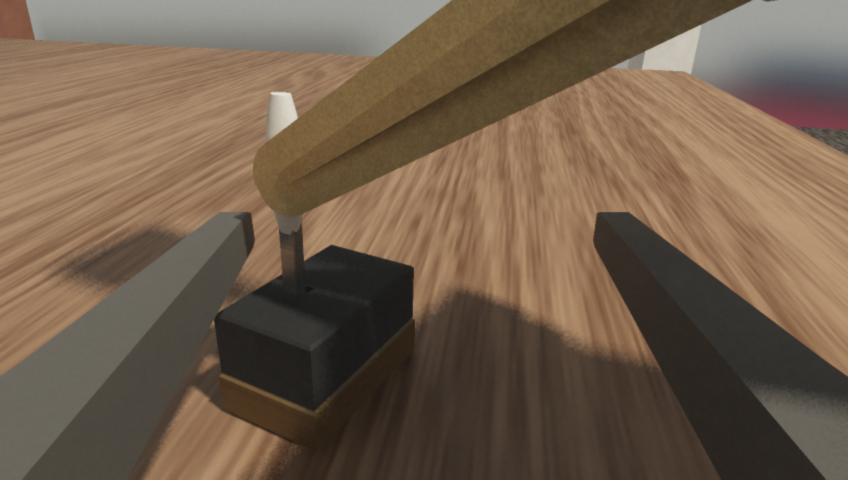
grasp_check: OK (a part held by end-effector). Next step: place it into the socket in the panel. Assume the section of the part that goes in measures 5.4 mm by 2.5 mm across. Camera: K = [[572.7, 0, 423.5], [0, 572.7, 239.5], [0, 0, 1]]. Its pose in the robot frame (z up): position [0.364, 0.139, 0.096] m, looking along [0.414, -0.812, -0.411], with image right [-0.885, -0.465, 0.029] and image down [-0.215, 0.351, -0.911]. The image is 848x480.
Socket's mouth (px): [300, 288]
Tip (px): [293, 291]
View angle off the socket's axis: 61 degrees
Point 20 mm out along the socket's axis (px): [295, 210]
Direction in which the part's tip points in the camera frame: [-0.04, 0.92, 0.40]
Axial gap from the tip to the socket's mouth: 2.9 mm
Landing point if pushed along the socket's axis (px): [294, 302]
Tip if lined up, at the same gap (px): [300, 277]
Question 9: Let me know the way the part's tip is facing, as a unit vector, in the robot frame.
[0.00, 0.02, -1.00]
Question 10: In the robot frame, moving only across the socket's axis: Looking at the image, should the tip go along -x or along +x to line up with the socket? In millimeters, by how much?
+x, 2.9 mm
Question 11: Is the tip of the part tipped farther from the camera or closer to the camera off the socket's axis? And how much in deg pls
Closer, 1 degree
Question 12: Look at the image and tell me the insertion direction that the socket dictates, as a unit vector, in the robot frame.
[0.00, 0.00, -1.00]
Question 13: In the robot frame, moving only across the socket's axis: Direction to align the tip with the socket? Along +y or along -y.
-y
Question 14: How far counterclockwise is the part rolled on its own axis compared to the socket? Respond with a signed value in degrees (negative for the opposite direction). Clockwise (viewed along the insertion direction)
0
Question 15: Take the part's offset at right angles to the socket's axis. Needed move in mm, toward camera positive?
-6.4 mm
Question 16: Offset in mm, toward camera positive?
6.4 mm
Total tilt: 1 degree
